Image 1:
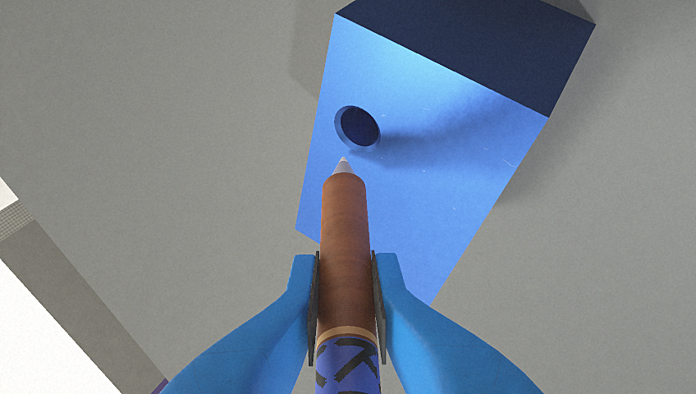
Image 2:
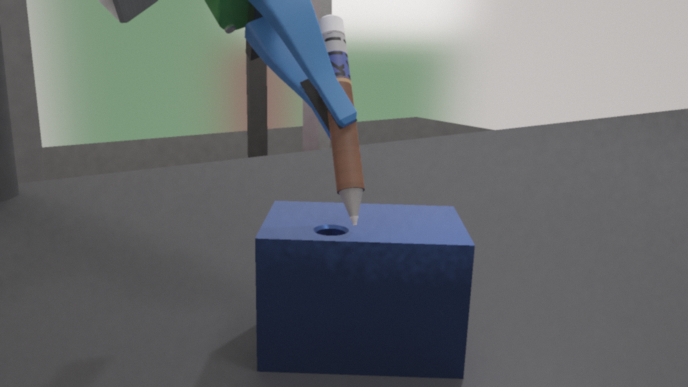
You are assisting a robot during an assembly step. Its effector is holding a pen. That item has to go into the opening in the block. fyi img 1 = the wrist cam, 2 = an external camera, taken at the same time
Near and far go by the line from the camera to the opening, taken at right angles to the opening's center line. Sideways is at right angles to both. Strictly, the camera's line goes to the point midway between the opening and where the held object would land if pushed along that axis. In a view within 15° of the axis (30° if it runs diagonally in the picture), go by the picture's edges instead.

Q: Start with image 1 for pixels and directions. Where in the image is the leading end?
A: (343, 158)
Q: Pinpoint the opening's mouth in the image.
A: (356, 129)
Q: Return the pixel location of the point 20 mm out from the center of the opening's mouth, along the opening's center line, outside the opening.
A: (315, 171)
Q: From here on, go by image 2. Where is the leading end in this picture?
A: (355, 225)
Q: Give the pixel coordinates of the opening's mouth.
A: (331, 230)
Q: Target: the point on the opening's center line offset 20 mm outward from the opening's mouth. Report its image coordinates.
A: (332, 179)
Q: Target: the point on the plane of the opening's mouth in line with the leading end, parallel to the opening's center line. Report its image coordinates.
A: (354, 231)
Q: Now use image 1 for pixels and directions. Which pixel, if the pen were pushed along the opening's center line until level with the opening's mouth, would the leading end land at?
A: (347, 153)
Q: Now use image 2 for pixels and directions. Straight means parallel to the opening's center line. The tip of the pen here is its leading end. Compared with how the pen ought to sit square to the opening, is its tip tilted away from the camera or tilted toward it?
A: Toward it
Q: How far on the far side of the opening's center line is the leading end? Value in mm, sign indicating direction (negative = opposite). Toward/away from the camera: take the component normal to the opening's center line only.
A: -0.9
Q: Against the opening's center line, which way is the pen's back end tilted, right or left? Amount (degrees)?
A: 8° left
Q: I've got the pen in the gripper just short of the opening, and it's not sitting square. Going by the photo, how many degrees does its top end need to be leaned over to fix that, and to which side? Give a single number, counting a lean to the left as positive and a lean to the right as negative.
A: -8°
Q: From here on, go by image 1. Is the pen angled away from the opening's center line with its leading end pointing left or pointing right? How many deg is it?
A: 24° left
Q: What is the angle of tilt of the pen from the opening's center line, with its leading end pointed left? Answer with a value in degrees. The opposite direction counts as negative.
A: 24
